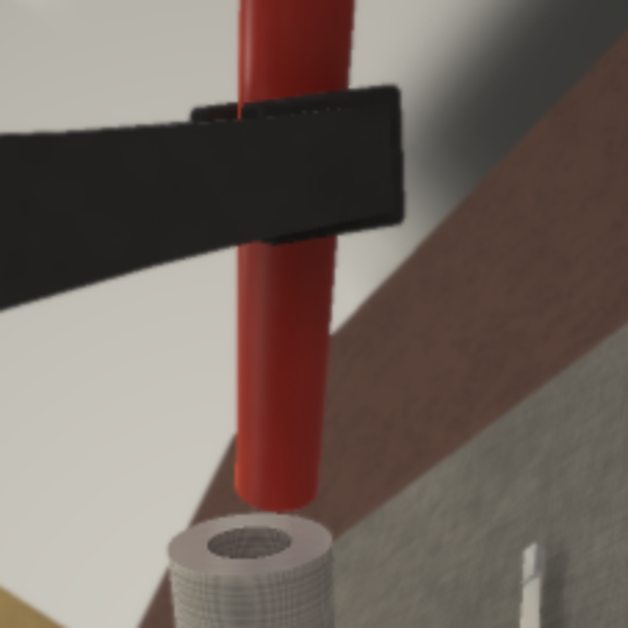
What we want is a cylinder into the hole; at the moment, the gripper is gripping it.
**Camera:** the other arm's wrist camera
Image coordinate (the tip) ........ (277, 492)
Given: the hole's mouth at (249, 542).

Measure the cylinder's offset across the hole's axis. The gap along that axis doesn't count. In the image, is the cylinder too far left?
No
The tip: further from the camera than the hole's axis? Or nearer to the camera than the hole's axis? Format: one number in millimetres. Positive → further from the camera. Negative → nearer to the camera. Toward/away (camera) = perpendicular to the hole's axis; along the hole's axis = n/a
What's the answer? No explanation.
1.1
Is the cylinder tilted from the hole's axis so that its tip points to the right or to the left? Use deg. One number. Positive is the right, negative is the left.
-5
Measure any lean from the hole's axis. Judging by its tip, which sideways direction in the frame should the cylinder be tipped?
Right
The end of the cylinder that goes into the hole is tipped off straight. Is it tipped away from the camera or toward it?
away
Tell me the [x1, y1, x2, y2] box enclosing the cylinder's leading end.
[242, 472, 312, 512]
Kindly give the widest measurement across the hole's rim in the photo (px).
85 px
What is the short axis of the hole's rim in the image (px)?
31 px
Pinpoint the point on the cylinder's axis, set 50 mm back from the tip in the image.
(293, 86)
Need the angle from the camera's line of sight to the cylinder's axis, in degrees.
56 deg
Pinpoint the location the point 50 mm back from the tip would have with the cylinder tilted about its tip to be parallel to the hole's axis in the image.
(253, 71)
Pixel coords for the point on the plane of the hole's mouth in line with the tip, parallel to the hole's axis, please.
(279, 537)
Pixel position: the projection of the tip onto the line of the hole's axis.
(246, 496)
